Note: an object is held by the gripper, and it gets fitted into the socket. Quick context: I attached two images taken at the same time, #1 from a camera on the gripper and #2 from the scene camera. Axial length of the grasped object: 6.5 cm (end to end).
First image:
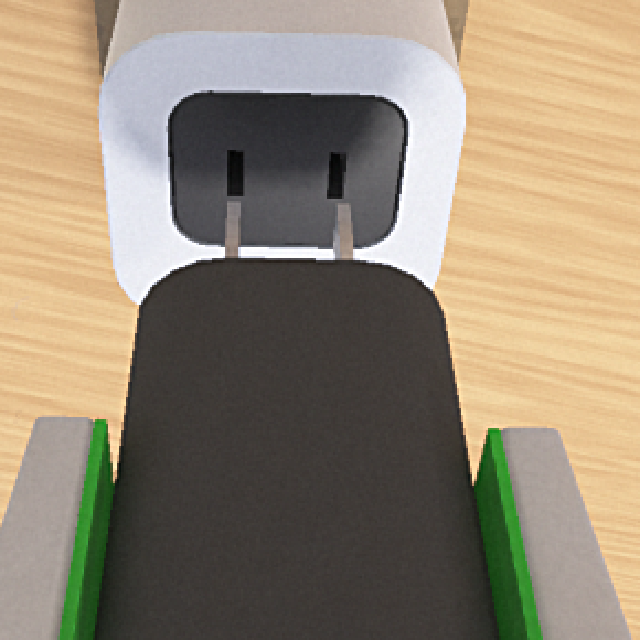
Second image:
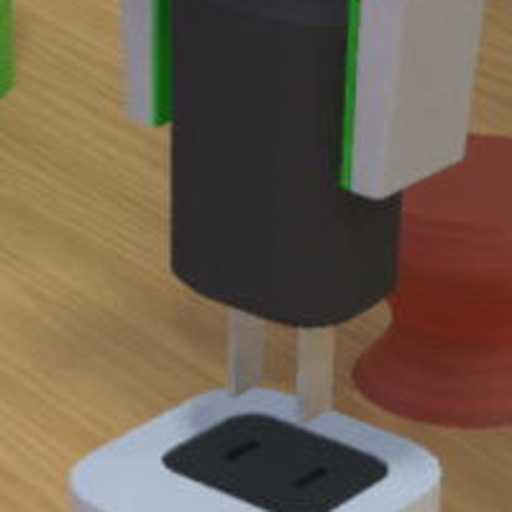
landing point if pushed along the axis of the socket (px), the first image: [287, 173]

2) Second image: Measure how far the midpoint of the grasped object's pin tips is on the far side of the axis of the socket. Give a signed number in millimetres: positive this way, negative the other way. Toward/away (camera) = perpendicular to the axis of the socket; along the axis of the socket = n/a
0
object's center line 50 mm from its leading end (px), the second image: [288, 76]
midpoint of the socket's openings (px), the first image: [286, 175]
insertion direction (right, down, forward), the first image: [0.02, -0.68, 0.74]
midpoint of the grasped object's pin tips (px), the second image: [278, 404]
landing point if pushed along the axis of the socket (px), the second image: [276, 463]
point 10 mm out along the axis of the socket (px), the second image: [277, 403]
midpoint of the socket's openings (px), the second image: [275, 464]
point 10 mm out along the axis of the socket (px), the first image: [286, 224]
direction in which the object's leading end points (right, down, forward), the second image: [-0.01, 0.87, 0.49]
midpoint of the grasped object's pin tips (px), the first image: [287, 222]
